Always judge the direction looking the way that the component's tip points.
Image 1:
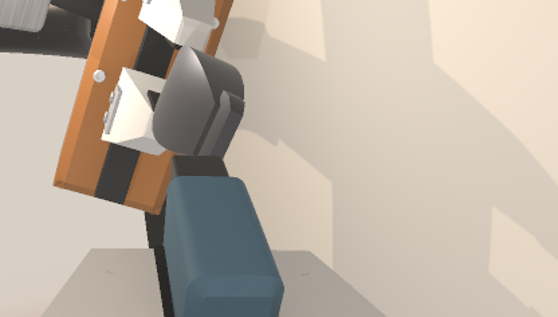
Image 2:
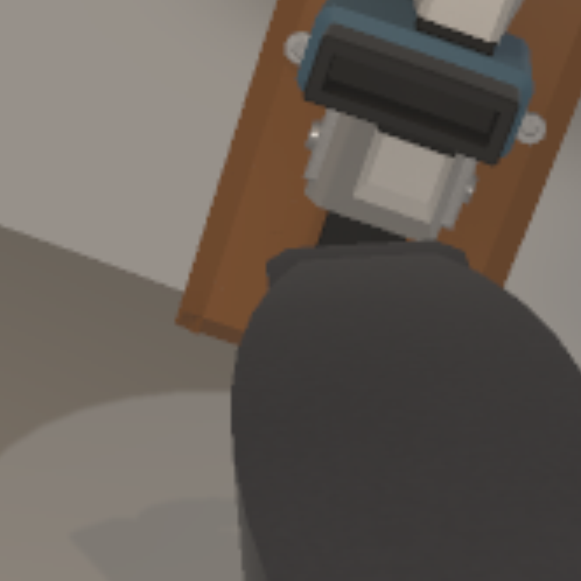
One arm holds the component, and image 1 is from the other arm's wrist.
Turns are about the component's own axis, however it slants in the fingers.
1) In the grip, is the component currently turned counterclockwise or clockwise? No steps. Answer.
counterclockwise
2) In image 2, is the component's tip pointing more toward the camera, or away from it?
away
